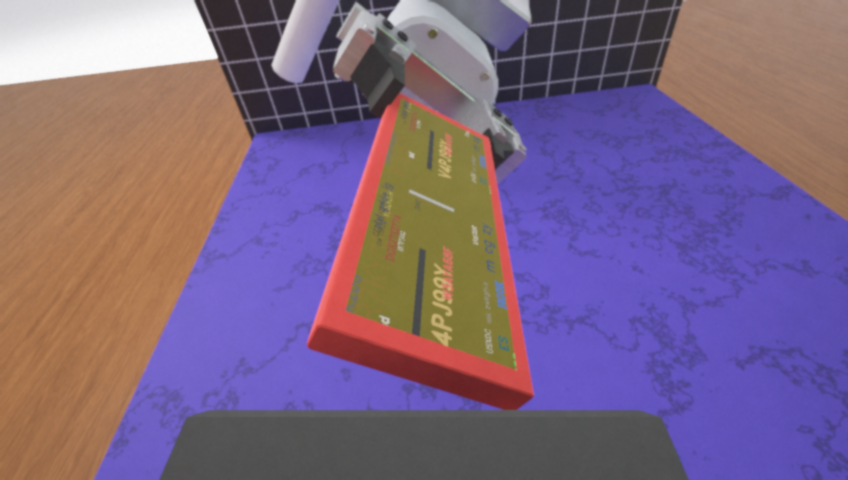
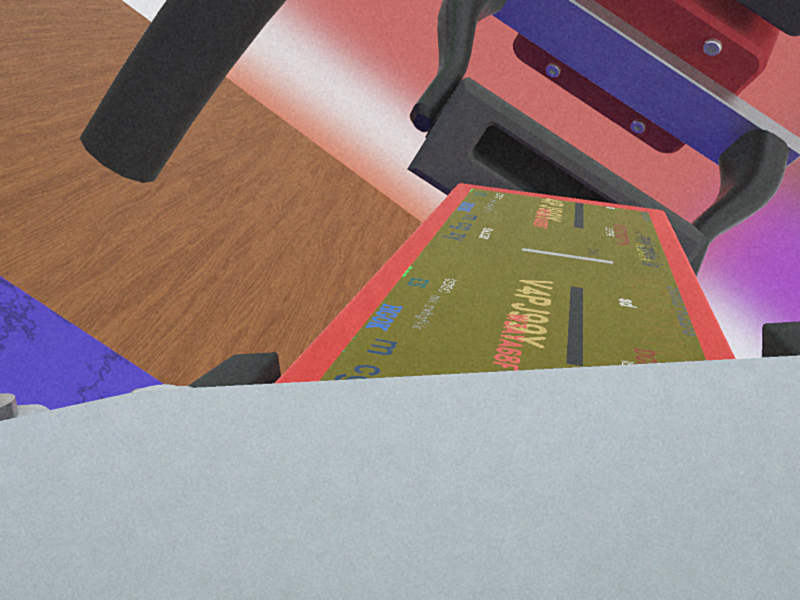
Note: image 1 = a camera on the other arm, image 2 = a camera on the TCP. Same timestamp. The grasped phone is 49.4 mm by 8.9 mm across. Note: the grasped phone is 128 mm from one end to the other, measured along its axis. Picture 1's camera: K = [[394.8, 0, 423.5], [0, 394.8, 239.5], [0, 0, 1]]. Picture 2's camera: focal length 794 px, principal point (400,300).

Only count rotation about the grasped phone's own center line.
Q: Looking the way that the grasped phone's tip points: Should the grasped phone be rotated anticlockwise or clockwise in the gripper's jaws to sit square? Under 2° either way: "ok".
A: anticlockwise
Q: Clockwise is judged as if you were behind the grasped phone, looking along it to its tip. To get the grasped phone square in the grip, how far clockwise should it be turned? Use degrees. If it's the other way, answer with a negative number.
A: -12
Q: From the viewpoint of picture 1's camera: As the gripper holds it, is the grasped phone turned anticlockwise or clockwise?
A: anticlockwise
